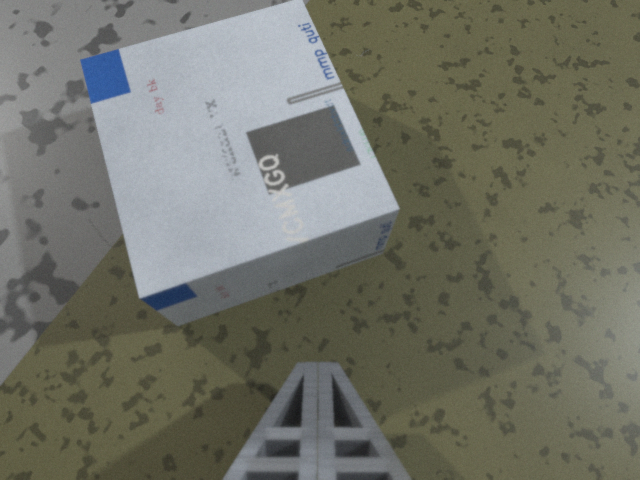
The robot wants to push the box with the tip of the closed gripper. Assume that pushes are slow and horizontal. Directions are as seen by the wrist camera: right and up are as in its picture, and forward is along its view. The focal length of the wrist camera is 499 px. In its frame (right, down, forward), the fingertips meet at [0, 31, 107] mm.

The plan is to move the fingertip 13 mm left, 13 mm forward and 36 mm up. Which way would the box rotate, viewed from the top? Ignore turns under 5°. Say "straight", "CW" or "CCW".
straight

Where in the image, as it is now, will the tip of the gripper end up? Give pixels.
[263, 220]

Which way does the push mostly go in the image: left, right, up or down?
up

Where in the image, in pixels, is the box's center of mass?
[239, 161]

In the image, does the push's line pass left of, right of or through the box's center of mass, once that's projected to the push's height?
Through it

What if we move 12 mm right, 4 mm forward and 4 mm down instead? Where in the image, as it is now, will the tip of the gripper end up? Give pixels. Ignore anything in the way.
[373, 395]
